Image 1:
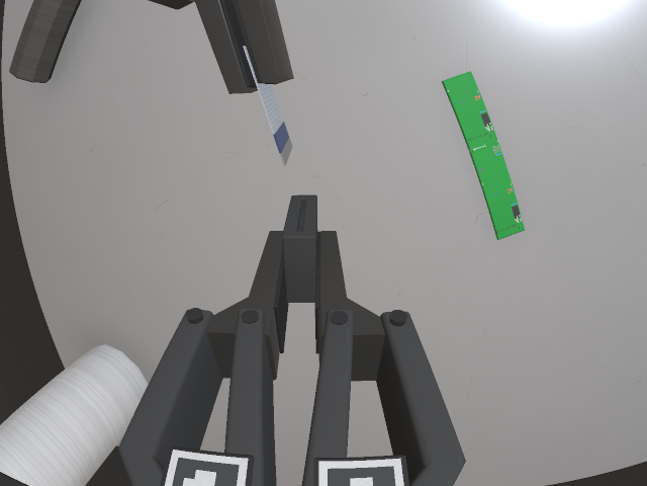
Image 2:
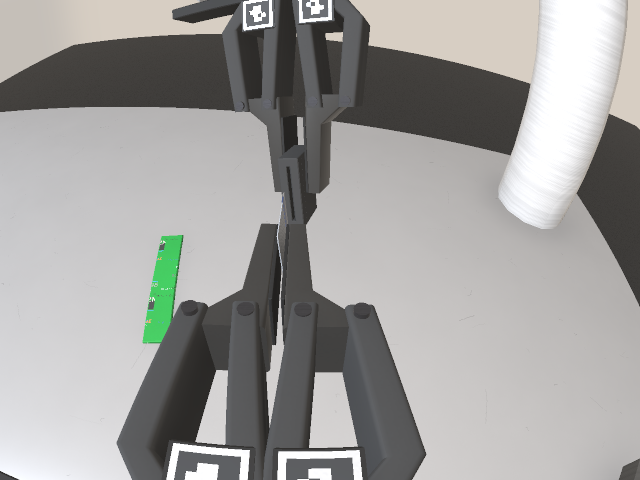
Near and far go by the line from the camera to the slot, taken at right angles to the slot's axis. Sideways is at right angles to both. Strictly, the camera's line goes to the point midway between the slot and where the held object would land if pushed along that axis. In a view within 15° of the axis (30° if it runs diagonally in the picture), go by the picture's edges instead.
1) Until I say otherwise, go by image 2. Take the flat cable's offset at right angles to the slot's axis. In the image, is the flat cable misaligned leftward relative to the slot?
No

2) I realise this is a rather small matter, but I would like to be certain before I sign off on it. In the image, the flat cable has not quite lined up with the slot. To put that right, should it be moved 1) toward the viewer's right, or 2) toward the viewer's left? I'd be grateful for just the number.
2

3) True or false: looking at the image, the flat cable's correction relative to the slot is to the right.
False

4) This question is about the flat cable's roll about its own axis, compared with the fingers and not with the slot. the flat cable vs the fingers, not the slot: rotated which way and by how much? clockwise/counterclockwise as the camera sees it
counterclockwise, 6°

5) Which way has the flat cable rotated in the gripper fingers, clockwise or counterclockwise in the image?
Counterclockwise

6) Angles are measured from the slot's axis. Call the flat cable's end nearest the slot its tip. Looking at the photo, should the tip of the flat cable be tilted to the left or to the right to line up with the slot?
To the right.

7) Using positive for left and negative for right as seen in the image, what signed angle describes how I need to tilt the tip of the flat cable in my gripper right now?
-13°

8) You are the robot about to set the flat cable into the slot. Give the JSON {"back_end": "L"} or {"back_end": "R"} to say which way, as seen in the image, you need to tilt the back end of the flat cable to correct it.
{"back_end": "L"}

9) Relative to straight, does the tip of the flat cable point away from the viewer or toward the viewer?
away
